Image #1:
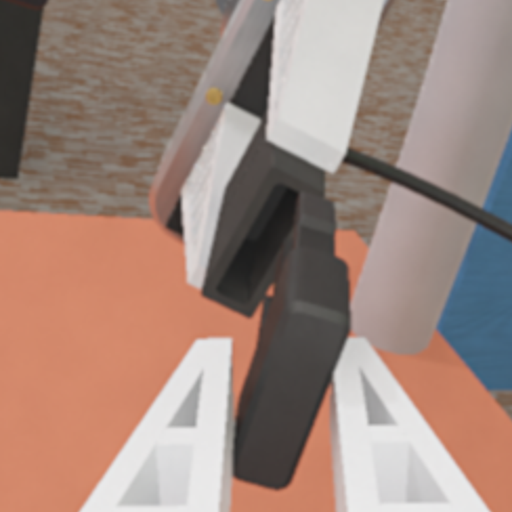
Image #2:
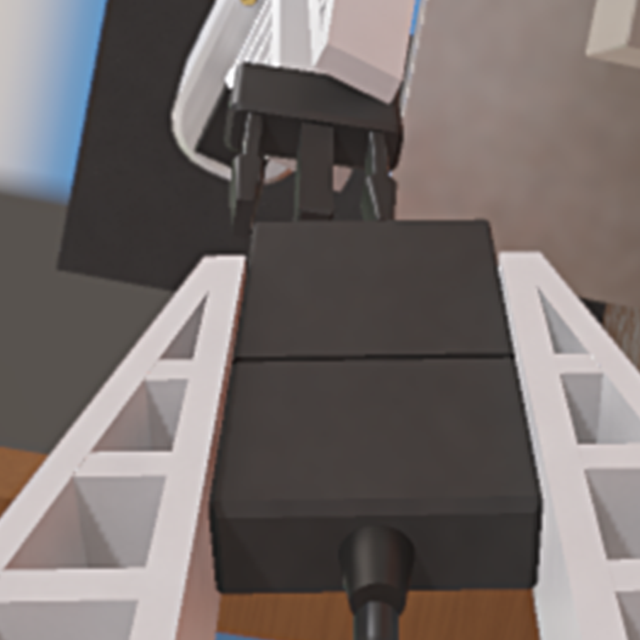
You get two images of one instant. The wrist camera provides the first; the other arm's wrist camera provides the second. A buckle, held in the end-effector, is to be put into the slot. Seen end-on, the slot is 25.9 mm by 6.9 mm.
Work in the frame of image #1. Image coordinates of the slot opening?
[261, 245]
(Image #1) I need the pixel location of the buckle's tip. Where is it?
[297, 255]
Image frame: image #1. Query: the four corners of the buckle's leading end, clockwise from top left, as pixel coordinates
[300, 190], [335, 201], [294, 315], [261, 305]
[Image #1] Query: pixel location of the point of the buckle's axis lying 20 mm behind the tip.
[293, 308]
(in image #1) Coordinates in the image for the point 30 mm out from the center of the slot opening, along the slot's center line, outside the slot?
[250, 325]
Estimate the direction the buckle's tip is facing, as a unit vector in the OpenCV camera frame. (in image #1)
[0.05, -0.45, 0.89]
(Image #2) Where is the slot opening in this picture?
[372, 259]
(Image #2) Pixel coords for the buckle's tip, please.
[313, 228]
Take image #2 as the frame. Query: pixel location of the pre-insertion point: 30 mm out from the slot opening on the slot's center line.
[371, 159]
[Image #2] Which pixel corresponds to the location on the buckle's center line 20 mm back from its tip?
[314, 165]
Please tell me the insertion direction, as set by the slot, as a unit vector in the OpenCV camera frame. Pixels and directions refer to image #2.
[0.02, 0.48, -0.88]
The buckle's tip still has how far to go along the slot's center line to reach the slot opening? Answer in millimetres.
15.3 mm
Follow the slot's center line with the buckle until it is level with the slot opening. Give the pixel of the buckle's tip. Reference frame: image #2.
[309, 284]
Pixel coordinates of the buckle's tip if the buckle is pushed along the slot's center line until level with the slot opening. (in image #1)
[299, 218]
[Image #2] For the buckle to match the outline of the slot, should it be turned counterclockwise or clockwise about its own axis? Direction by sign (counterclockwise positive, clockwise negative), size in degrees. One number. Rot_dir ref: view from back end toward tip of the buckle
-11
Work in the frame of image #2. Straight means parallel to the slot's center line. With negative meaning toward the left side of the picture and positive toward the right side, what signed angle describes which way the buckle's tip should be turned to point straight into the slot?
-2°
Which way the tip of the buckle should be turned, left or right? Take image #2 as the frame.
It should be turned to the left.
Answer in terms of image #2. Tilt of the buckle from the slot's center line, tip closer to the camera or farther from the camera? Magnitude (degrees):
1 deg farther
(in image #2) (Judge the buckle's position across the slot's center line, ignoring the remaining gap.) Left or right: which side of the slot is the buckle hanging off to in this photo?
left
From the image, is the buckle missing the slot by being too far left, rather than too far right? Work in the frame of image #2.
Yes
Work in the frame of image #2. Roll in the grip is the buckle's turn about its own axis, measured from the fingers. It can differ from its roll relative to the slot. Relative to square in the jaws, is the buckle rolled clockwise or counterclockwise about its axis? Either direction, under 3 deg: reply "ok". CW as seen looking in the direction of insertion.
clockwise
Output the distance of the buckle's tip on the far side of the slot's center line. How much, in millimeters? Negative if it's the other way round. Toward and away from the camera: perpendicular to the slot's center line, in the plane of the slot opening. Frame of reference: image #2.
4.1
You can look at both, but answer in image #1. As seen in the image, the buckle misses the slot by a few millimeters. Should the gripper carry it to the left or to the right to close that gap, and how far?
To the left, 6.7 mm
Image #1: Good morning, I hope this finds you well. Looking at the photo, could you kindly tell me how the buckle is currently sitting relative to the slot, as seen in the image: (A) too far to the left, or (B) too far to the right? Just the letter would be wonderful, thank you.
B
